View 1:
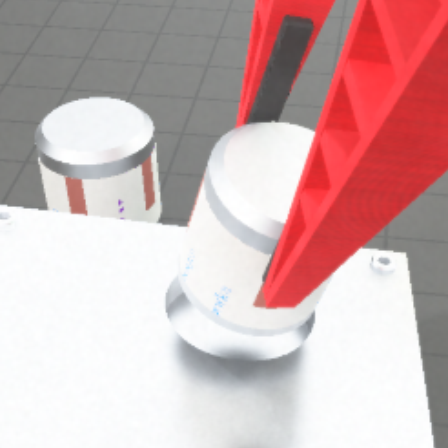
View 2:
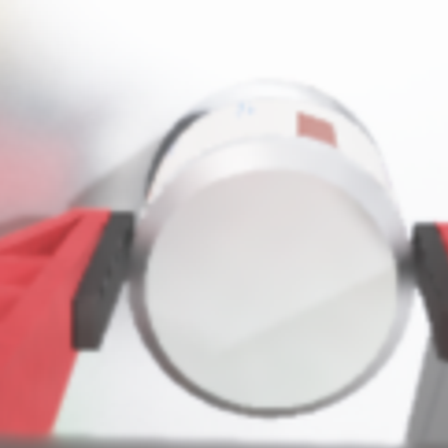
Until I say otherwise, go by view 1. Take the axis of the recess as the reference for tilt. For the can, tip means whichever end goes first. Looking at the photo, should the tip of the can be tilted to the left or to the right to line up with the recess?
To the right.
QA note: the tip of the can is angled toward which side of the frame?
Left
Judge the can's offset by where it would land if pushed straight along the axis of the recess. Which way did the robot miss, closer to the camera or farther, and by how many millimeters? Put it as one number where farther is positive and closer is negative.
-0.7 mm
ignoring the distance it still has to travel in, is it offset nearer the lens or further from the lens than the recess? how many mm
nearer the lens, 0.7 mm
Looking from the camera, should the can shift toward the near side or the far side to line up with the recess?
Far side
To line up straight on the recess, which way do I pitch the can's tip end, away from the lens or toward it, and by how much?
Toward the lens, 9°
